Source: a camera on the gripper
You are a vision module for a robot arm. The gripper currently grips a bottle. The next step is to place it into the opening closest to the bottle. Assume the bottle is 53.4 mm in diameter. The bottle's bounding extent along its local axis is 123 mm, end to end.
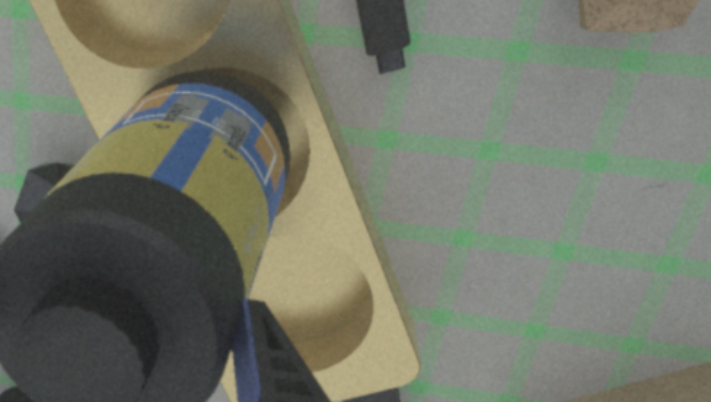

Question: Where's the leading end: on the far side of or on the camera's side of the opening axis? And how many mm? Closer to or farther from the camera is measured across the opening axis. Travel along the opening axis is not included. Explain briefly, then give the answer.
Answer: Leading end at x=204, y=154, opening at x=220, y=154
Gap along the axis ≈ 12.9 mm
Pushed straight in, it lands at x=209, y=141
Its miss has a component of 9.2 px towards the camera
Scale that way ≈ 2.93 px/mm
Offset = 9.2 / 2.93 = 3.1 mm
Answer: Camera's side, 3.1 mm

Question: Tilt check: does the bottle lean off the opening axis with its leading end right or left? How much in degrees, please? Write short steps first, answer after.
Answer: Leading end at x=204, y=154
50 mm back along its center line: x=166, y=217
If it were straight, that would be at x=179, y=219
The difference has a component of 12.8 px left
At about 3.8 px/mm, that's 12.8 / 3.8 = 3.4 mm
Its tail end leans asin(3.4 / 50) = 4° that way, so its leading end points right
Answer: Right, 4°

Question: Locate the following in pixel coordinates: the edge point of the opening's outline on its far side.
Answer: x=193, y=228

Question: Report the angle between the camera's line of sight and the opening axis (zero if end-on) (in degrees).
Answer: 21°

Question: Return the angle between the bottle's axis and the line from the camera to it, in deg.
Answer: 22°
